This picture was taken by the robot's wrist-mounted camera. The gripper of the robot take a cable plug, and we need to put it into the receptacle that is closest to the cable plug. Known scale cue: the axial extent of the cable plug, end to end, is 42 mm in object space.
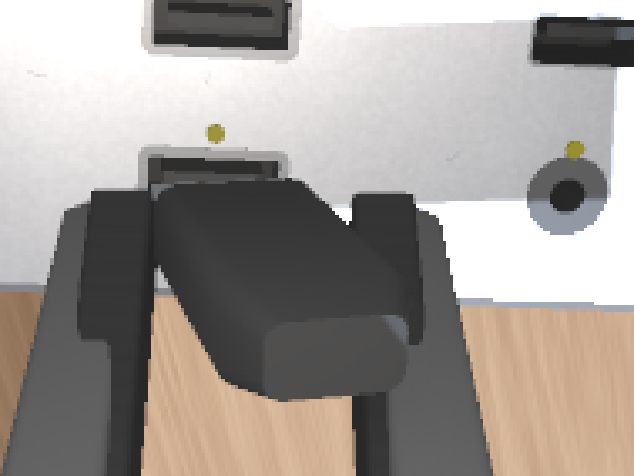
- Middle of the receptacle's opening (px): (213, 181)
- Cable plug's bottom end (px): (216, 203)
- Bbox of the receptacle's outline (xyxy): [146, 155, 279, 207]
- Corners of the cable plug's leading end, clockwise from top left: (149, 184), (281, 177), (280, 221), (150, 229)
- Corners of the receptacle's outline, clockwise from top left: (148, 155), (279, 161), (276, 207), (146, 202)
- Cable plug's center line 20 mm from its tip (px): (264, 265)
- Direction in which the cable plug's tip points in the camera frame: [-0.25, -0.35, 0.91]
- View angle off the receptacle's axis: 17 degrees
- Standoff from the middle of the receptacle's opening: 7.5 mm
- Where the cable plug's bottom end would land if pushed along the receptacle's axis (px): (213, 181)
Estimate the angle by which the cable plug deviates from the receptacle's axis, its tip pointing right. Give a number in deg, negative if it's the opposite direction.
-10
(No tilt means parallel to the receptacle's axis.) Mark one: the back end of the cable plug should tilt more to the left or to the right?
left
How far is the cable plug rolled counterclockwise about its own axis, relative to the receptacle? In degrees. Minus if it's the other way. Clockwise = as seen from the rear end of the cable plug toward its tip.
3
